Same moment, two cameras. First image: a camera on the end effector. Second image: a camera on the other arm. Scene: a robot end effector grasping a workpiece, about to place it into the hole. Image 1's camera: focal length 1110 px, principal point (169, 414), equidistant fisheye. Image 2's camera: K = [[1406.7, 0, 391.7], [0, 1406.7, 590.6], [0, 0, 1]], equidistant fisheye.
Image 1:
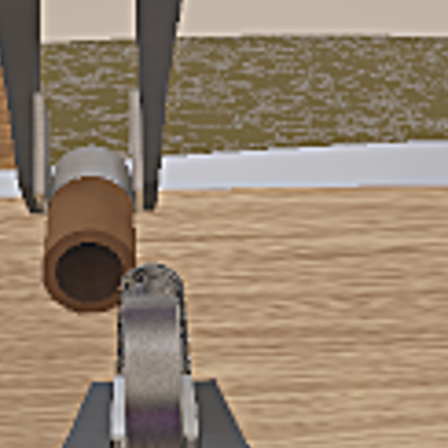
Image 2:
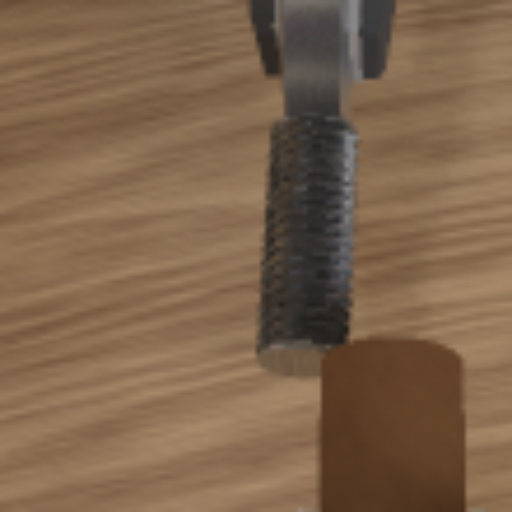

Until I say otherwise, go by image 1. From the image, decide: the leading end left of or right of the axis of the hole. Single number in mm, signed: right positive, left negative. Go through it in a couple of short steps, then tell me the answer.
Leading end at (151, 291), hole at (89, 273)
Gap along the axis ≈ 1.2 mm
Pushed straight in, it lands at (151, 287)
Its miss has a component of 61.6 px right
Scale that way ≈ 6.71 px/mm
Offset = 61.6 / 6.71 = 9.2 mm
So: 9.2
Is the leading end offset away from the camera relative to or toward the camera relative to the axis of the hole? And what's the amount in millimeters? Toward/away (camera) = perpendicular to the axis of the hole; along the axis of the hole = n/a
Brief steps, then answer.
Image 1: leading end at (151, 291), hole at (89, 273)
Image 2: leading end at (302, 364), hole at (392, 364)
Let g be the gap along the axis, d the offset away from image 1's camera, and s the offset to the right in image 1
s ≈ 9.2 mm
In image 1 it looks 2.5 mm out along the axis: 0.47 g + 0.88 d - 0.05 s = 2.5
In image 2 it looks 0.1 mm out along the axis: 0.93 g - 0.37 d = 0.1
Solving: g = 1.2 mm, d = 2.7 mm
So: 2.7 mm away
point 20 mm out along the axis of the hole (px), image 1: (87, 343)
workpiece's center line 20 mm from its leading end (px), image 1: (153, 359)
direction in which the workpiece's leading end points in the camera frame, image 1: [-0.02, -0.55, 0.84]
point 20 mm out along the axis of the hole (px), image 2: (392, 190)
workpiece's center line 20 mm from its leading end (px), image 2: (311, 190)
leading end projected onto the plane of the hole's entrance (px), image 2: (302, 375)
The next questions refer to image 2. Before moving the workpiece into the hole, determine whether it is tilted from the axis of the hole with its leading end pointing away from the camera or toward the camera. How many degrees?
2° away
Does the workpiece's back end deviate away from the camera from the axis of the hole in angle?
no
